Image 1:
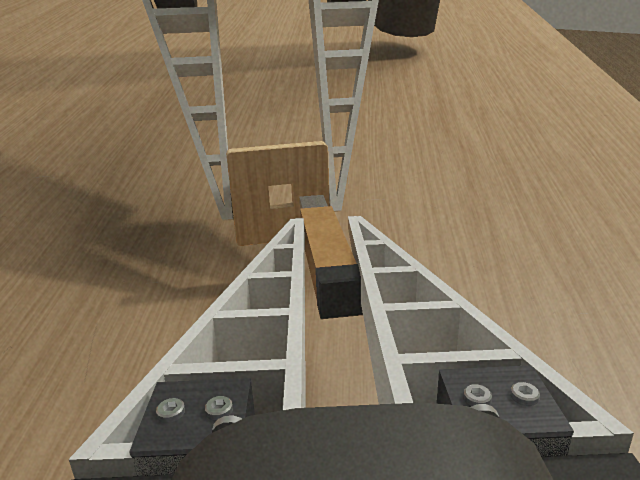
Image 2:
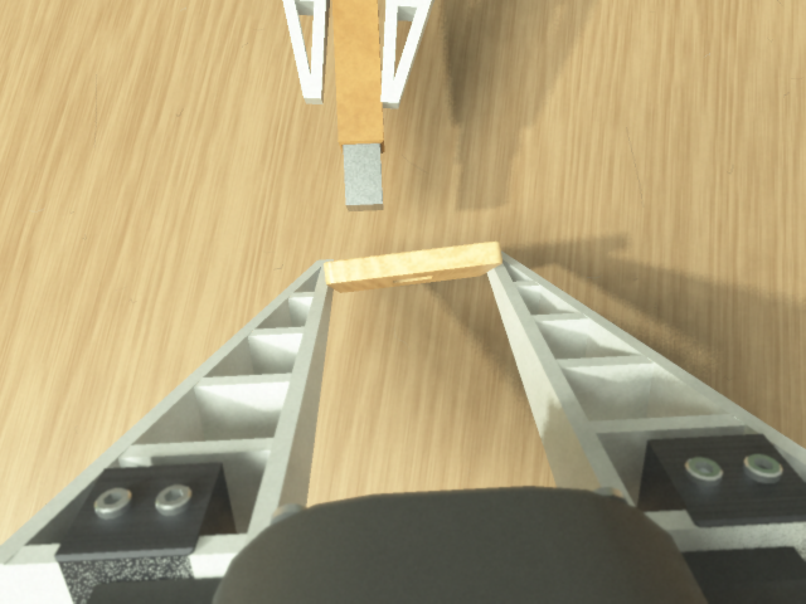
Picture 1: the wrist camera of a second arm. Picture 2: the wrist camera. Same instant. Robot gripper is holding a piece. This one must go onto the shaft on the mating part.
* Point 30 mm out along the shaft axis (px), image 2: (370, 316)
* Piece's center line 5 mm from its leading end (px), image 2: (412, 278)

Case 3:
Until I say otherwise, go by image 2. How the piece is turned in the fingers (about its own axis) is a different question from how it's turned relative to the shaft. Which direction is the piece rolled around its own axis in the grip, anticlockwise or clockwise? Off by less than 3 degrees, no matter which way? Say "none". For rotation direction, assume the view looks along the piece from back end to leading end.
none
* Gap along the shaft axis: 15.1 mm
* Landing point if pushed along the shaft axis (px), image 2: (407, 205)
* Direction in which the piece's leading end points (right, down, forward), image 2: [-0.12, -0.99, 0.04]
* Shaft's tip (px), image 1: (311, 206)

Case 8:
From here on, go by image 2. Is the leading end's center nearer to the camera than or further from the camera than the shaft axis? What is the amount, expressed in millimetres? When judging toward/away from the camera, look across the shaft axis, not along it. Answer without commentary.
0.5 mm nearer

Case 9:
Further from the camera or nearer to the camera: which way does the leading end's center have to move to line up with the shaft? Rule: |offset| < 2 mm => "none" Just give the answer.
none
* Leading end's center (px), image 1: (281, 196)
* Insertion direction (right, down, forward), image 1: [0.13, 0.40, -0.91]
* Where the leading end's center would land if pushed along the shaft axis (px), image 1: (283, 208)
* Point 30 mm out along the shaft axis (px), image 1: (304, 184)

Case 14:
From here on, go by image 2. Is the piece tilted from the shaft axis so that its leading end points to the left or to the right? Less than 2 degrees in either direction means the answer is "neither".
Left

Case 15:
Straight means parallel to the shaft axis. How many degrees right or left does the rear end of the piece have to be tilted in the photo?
4.3° left.
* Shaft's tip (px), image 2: (365, 207)
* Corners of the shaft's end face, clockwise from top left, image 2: (345, 205), (382, 203), (383, 210), (348, 211)
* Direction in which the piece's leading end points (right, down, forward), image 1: [0.20, 0.40, -0.89]
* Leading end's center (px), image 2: (410, 260)
